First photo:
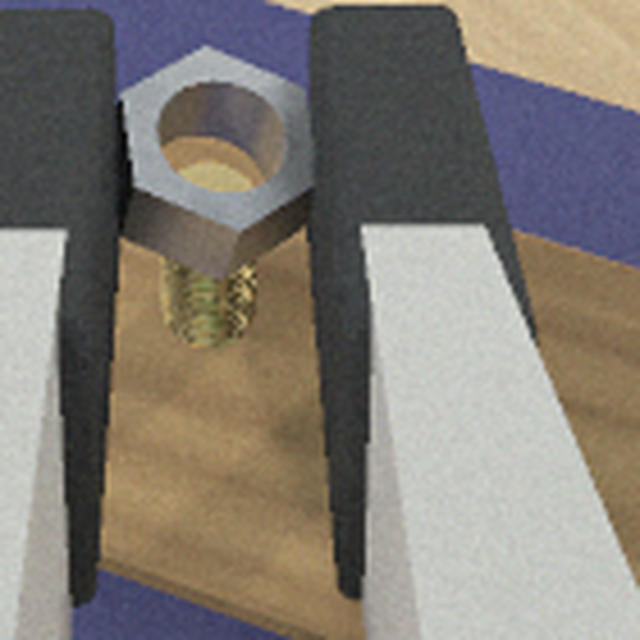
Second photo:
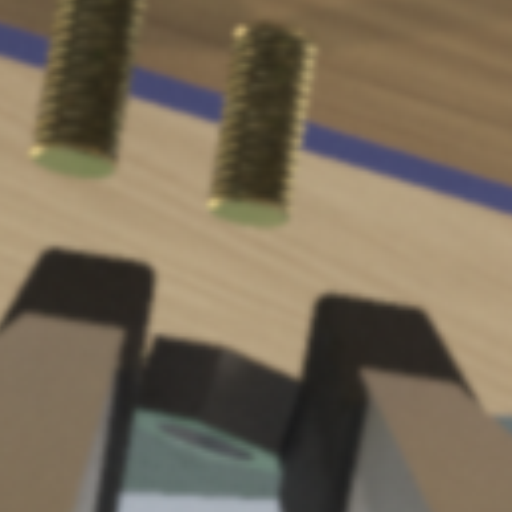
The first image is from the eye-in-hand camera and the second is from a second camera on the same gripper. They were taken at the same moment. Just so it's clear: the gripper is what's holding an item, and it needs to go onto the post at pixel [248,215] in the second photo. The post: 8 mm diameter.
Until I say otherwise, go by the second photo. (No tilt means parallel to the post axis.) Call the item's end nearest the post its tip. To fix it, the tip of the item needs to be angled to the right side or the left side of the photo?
It needs to be angled to the left side.
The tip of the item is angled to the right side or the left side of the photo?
It is angled to the right side.
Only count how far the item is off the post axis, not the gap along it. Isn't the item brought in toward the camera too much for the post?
Yes
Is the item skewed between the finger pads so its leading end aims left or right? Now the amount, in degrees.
Right, 11°
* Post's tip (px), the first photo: x=207, y=201
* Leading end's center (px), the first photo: x=204, y=189
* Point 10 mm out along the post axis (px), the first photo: x=206, y=130
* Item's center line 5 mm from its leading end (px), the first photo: x=217, y=150
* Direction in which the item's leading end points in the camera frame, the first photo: [-0.20, 0.62, 0.75]
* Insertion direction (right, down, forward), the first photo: [-0.02, 0.63, 0.77]
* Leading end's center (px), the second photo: x=231, y=366
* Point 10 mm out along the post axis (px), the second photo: x=231, y=321
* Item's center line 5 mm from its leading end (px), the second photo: x=211, y=421
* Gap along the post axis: 16 mm
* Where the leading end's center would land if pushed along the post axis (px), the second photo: x=259, y=186
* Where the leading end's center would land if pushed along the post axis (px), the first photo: x=206, y=303
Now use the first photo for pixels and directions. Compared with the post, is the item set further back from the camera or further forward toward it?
Further forward
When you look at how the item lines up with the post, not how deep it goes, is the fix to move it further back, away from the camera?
Yes
